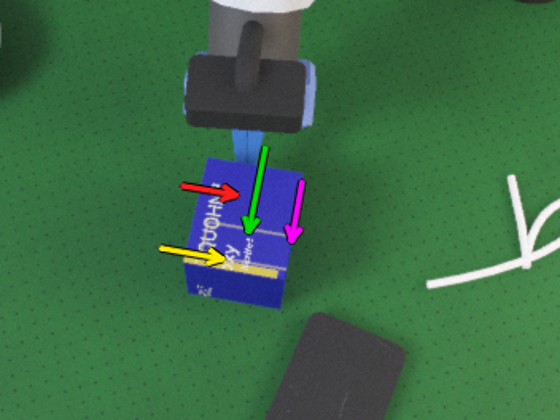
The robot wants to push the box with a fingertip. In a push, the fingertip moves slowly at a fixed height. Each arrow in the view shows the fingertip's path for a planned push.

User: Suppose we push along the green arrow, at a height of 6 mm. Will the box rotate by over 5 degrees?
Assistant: No

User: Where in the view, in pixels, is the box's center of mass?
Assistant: (244, 234)

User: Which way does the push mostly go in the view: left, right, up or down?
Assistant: down

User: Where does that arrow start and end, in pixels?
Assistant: From (265, 147) to (248, 231)
